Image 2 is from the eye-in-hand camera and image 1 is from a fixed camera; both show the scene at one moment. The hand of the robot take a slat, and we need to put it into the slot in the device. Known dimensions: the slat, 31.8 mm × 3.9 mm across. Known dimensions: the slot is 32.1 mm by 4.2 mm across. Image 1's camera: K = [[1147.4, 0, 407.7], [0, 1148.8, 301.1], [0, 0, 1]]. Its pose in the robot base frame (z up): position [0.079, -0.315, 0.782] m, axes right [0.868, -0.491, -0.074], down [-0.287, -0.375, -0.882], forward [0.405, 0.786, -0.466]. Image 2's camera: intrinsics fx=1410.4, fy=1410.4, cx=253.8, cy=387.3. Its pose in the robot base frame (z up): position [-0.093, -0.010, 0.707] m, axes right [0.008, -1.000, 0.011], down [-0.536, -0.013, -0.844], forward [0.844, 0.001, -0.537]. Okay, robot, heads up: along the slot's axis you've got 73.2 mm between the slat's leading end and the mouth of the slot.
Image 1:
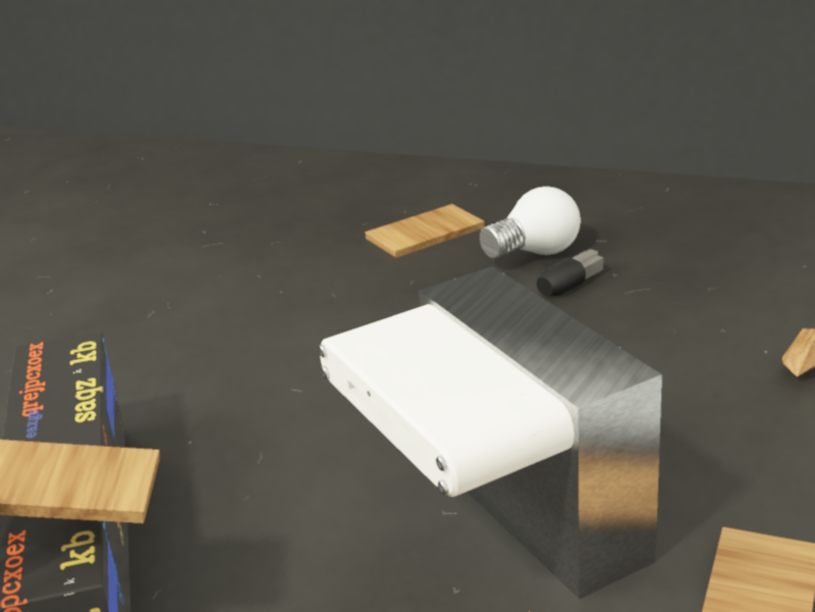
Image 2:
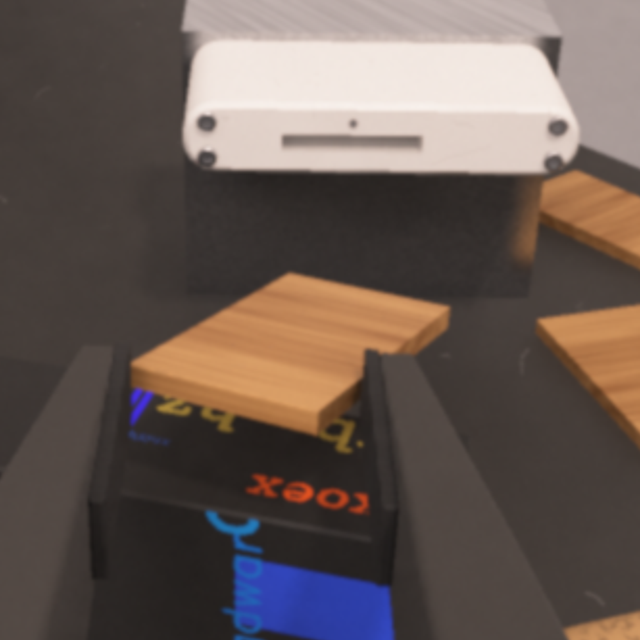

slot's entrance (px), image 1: (370, 406)
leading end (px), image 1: (151, 485)
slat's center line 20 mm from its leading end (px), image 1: (83, 480)
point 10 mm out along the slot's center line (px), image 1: (343, 416)
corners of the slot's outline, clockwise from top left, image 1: (347, 379), (394, 423), (395, 434), (348, 389)
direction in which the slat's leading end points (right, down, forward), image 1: [0.99, 0.08, 0.10]
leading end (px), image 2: (367, 299)
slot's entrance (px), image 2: (352, 143)
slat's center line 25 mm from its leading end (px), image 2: (311, 337)
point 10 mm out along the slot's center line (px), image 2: (354, 161)
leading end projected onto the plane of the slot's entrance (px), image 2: (347, 144)
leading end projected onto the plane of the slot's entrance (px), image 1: (369, 405)

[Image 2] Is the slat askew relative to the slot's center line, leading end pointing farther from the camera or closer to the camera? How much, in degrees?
16.3 deg farther

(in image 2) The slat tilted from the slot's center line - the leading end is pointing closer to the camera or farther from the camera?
farther

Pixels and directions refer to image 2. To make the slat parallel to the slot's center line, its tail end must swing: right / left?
right

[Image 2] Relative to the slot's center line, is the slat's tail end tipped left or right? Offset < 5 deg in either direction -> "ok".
left

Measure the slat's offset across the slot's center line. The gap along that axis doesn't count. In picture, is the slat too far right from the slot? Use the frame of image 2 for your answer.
No

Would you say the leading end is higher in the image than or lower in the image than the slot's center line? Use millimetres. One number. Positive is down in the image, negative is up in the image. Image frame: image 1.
-0.4
